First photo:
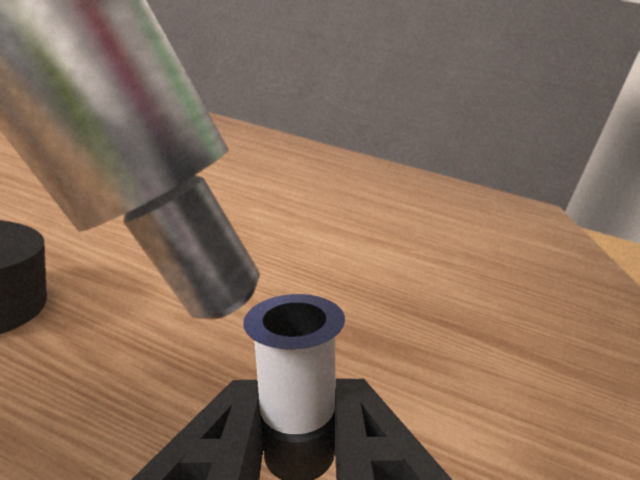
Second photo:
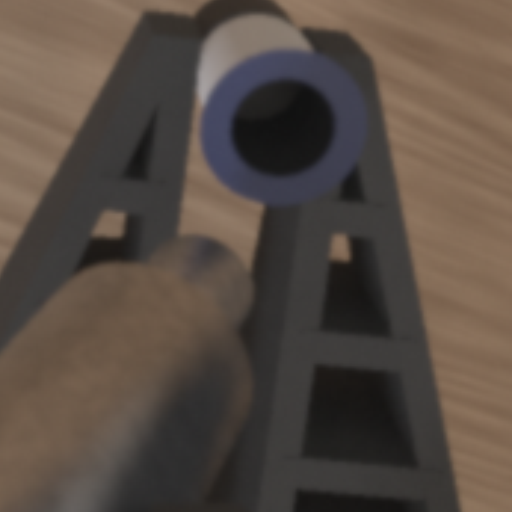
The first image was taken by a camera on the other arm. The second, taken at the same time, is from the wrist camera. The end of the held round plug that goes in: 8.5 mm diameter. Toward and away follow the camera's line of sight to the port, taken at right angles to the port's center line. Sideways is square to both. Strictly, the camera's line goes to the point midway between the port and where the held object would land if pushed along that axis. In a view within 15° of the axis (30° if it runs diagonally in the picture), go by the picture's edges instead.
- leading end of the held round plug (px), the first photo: x=230, y=300
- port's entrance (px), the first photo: x=294, y=318
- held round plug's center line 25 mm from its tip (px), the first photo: x=82, y=73
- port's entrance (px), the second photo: x=282, y=128
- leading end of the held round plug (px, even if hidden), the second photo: x=205, y=276
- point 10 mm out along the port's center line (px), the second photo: x=307, y=175
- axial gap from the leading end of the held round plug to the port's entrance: 8.6 mm
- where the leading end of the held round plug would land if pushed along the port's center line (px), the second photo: x=193, y=229
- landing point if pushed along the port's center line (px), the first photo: x=237, y=366
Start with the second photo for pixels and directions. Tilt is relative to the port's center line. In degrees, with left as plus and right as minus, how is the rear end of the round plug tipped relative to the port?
+23°
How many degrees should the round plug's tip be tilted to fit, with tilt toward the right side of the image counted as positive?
-23°
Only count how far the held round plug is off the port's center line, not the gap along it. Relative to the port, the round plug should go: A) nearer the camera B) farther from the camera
A
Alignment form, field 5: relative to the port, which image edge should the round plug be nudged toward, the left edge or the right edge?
Right edge
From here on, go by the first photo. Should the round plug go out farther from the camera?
Yes
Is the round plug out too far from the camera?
No
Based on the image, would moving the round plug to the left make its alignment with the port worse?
Yes
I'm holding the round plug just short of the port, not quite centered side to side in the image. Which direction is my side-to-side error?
Leftward.
